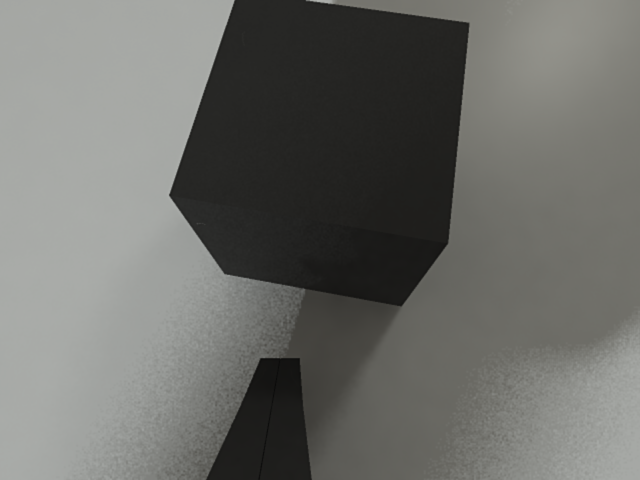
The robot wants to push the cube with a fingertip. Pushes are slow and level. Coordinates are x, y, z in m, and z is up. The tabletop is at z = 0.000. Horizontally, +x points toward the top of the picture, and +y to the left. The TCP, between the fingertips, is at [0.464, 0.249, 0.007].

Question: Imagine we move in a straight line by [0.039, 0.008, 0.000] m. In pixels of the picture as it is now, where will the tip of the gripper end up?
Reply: [257, 233]

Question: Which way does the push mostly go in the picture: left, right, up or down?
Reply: up

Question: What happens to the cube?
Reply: It slides, and turns clockwise by about 20° (seen from above).
